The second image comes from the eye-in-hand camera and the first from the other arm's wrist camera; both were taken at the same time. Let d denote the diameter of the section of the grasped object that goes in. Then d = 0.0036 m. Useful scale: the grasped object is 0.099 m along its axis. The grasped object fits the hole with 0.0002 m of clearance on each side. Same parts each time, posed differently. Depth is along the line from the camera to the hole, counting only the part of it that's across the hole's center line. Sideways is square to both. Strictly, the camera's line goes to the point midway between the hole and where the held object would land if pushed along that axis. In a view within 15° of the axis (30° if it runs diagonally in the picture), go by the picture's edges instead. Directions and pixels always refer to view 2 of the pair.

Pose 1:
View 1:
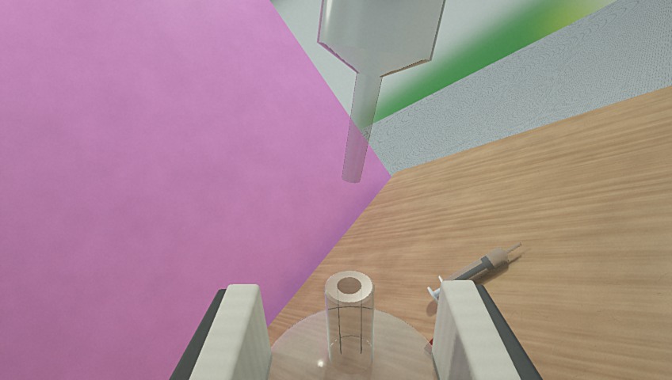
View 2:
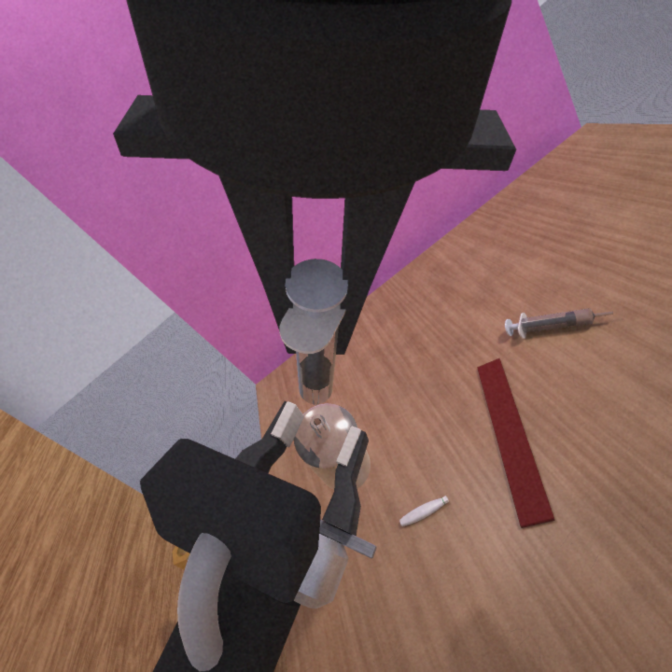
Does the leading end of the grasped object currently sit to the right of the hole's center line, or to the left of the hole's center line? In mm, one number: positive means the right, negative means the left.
4.2
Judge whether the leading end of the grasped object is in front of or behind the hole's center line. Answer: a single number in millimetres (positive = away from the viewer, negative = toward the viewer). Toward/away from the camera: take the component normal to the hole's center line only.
2.2
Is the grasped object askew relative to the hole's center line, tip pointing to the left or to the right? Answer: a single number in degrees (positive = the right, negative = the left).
-10.2

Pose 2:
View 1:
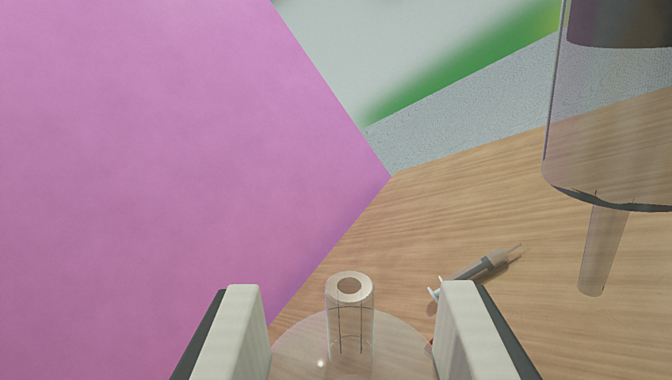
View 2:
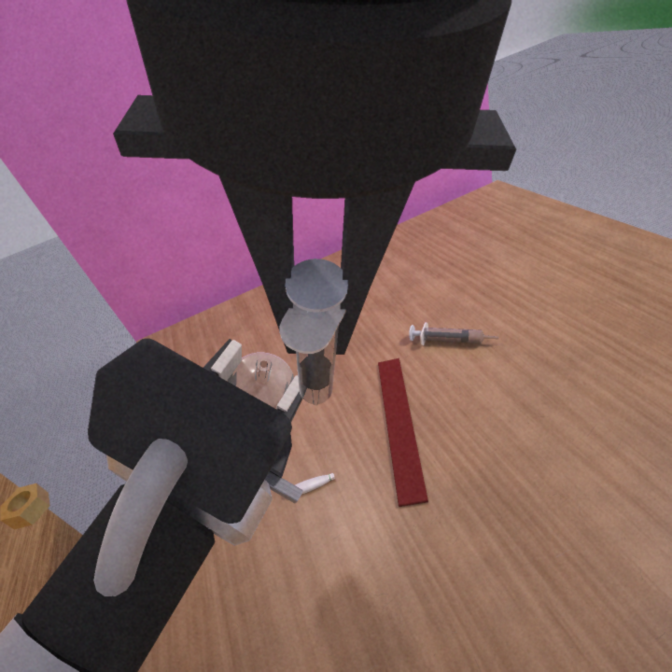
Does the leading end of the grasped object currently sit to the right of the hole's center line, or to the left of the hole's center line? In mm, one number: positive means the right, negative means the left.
30.4
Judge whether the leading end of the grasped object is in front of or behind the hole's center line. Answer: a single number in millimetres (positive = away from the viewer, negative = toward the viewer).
-14.9
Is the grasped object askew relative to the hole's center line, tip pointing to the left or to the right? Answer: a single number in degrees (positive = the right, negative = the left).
9.0

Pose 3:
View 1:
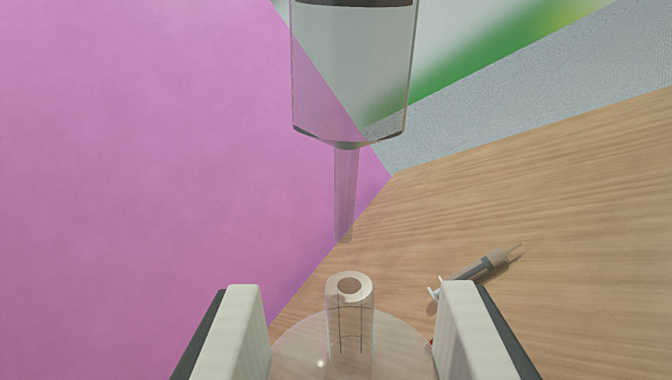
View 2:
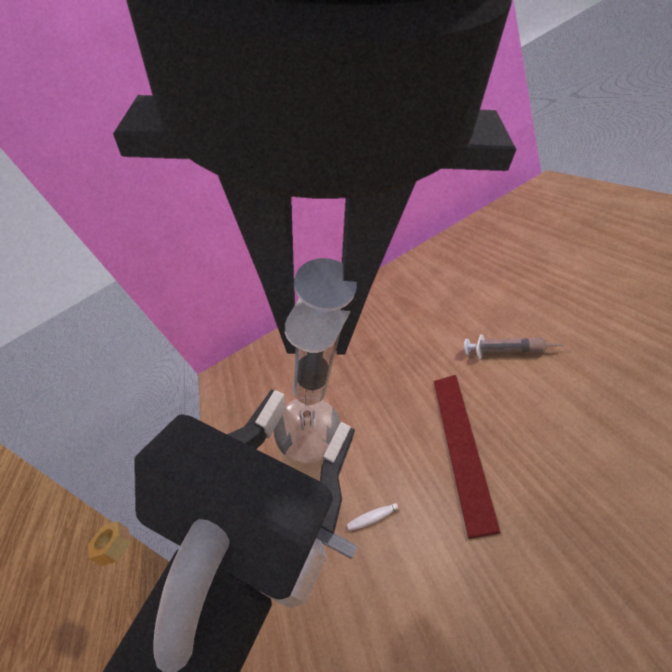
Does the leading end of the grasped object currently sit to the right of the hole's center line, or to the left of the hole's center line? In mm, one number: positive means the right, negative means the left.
0.6
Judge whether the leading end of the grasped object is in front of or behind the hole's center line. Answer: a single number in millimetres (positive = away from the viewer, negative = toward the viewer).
2.6
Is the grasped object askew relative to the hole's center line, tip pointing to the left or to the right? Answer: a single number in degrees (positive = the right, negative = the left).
-4.2

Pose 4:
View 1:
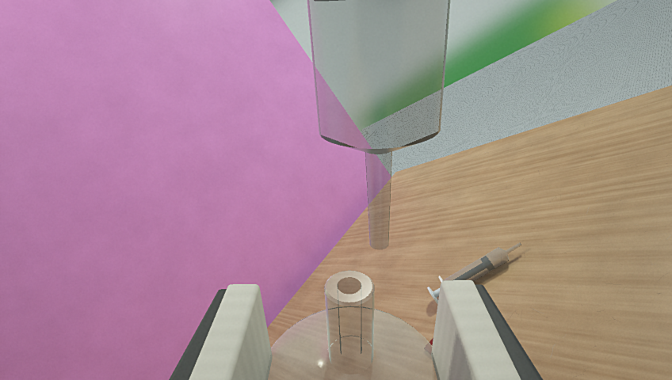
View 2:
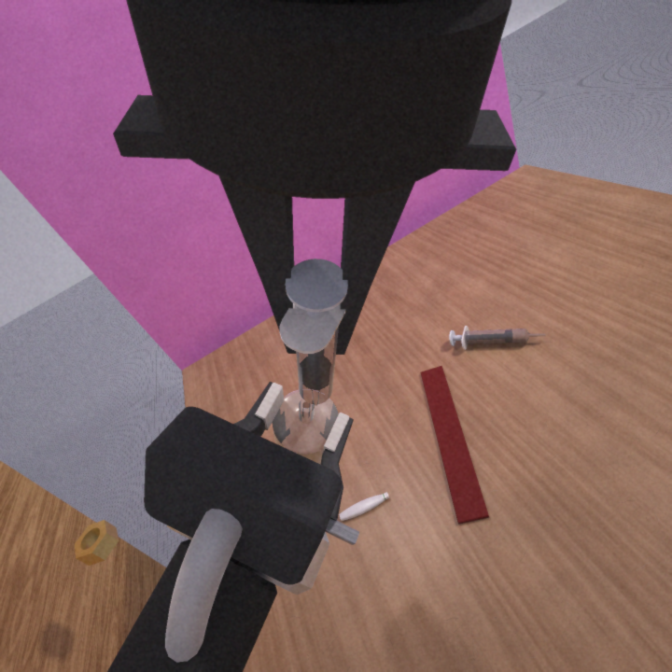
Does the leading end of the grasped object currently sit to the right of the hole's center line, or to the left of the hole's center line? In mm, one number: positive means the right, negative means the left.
4.5
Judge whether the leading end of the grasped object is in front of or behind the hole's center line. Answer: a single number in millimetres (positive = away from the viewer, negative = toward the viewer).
-1.6
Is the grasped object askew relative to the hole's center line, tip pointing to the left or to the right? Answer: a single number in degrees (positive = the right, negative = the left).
1.7
